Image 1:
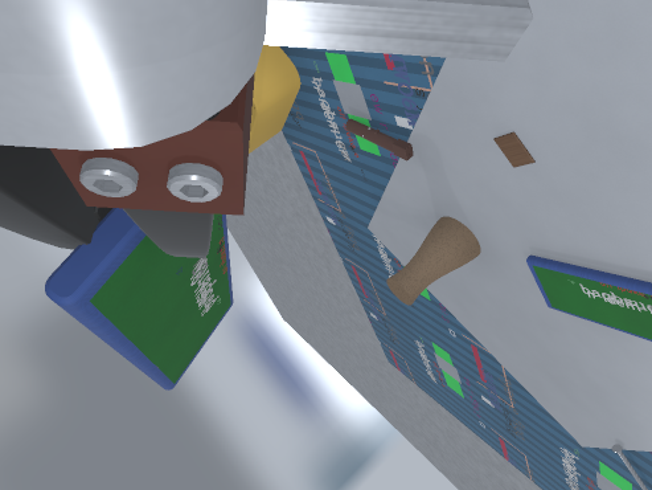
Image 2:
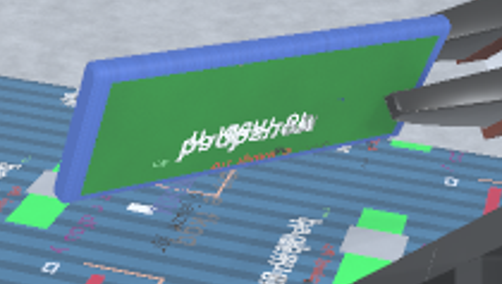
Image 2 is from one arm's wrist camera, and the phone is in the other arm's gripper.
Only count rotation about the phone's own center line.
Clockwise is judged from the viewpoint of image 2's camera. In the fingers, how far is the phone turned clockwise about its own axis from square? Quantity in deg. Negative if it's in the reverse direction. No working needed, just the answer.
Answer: -31.0
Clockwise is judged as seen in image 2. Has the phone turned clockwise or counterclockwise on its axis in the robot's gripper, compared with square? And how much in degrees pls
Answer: counterclockwise, 31.0°
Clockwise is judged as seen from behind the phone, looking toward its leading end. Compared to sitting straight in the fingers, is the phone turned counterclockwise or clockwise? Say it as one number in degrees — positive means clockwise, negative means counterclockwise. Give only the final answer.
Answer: 31.0
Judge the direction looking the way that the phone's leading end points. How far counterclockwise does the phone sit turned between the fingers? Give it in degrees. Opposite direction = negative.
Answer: -31.0
